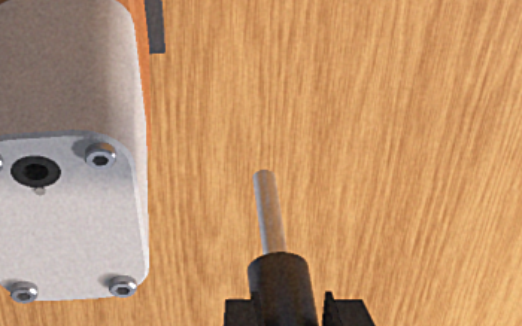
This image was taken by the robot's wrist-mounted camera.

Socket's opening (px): (35, 171)
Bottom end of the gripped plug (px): (263, 174)
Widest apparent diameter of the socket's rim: 26 px
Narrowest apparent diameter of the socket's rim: 17 px
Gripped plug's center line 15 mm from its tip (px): (275, 252)
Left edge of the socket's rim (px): (22, 172)
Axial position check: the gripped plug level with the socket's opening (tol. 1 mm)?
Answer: Yes
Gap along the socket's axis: 0.2 mm
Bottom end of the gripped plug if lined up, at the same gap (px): (35, 172)
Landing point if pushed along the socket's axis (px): (263, 173)
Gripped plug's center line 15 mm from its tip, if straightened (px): (275, 252)
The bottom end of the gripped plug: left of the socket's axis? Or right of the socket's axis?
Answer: Right
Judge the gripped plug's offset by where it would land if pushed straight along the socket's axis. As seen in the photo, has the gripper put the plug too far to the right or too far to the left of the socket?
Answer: It has put it too far to the right.
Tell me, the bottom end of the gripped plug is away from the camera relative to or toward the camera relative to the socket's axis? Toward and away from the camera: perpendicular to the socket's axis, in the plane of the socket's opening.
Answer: Away
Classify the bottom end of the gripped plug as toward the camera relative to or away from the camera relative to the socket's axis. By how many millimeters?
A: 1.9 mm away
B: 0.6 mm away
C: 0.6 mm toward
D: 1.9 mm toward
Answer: A
